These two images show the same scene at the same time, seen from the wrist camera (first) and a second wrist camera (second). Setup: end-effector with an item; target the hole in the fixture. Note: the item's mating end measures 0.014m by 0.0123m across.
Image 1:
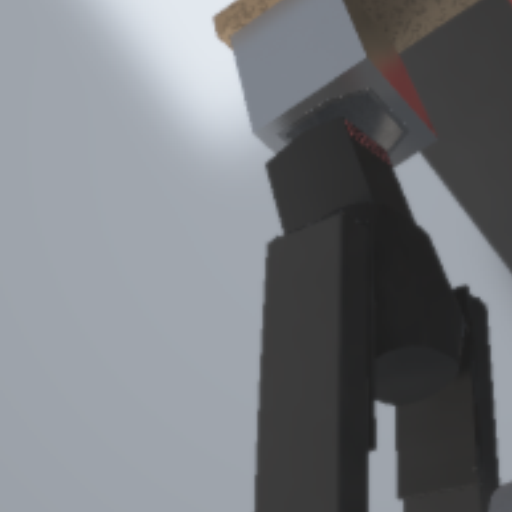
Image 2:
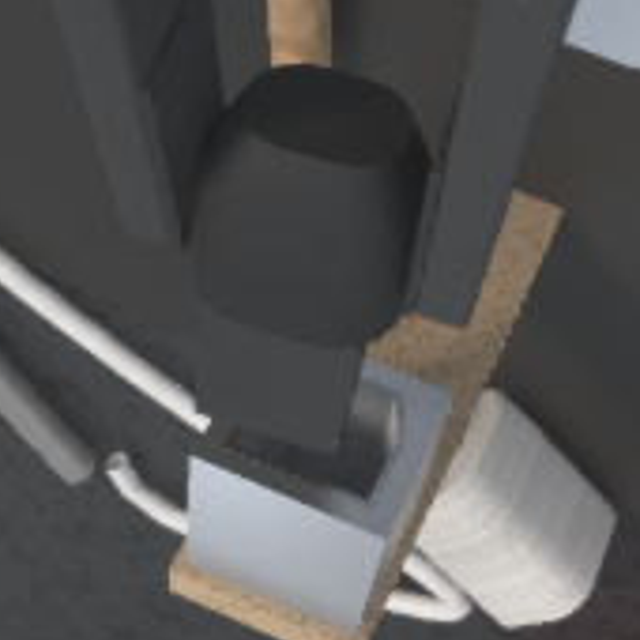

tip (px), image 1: [330, 158]
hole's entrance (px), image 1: [349, 136]
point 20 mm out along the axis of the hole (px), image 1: [386, 237]
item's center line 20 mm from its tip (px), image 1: [368, 268]
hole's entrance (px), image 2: [326, 423]
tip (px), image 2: [282, 386]
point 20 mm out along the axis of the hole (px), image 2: [351, 301]
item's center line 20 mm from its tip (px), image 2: [304, 252]
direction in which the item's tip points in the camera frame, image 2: [-0.13, 0.45, 0.88]
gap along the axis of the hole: 6.4 mm
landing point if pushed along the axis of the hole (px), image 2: [277, 422]
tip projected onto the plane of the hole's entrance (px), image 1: [320, 128]
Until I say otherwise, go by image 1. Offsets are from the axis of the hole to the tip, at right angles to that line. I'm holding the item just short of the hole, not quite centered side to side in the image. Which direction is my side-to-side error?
Leftward.
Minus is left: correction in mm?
3.5 mm
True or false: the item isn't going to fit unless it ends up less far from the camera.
False
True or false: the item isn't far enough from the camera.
True
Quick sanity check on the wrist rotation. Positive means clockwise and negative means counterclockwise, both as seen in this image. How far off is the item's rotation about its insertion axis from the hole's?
-7°
